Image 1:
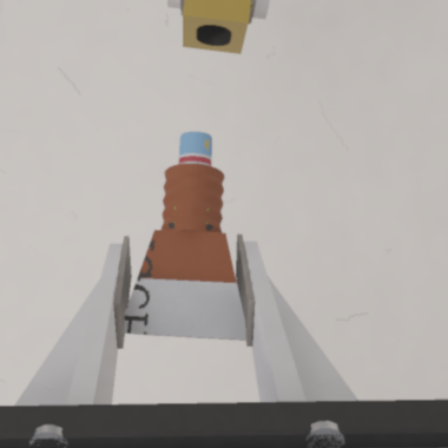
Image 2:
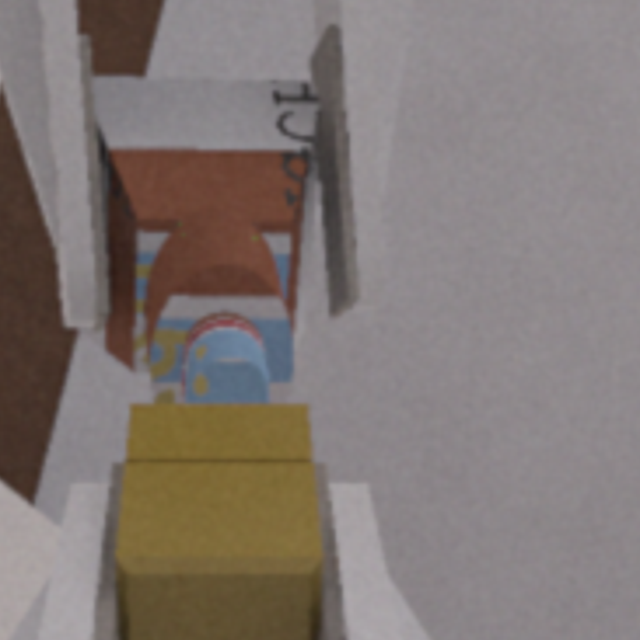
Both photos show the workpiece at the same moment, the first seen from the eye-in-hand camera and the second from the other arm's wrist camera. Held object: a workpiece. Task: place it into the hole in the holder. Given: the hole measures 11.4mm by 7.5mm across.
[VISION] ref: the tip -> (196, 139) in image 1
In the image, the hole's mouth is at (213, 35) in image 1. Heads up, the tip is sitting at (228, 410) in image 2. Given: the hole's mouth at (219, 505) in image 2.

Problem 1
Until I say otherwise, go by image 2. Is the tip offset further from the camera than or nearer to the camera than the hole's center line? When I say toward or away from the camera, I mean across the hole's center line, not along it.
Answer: Further
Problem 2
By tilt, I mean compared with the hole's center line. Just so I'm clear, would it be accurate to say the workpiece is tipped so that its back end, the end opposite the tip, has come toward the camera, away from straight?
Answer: Yes
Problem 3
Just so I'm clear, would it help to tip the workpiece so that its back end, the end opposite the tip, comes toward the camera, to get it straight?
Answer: No
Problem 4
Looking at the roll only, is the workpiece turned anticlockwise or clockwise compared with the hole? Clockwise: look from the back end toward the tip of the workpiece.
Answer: Anticlockwise
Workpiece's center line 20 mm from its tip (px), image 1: (191, 230)
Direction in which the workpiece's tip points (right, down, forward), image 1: [0.06, -0.99, 0.09]
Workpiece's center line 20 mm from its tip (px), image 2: (212, 306)
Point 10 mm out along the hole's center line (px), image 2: (219, 447)
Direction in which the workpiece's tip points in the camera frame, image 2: [0.07, 0.57, -0.82]
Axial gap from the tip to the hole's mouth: 22 mm
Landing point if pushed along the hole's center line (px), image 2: (230, 530)
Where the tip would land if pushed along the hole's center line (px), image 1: (209, 39)
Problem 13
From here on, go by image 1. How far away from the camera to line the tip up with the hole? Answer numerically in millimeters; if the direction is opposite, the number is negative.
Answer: -2
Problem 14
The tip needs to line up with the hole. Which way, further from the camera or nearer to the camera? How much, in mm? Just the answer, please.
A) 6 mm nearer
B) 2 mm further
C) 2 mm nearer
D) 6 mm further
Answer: C
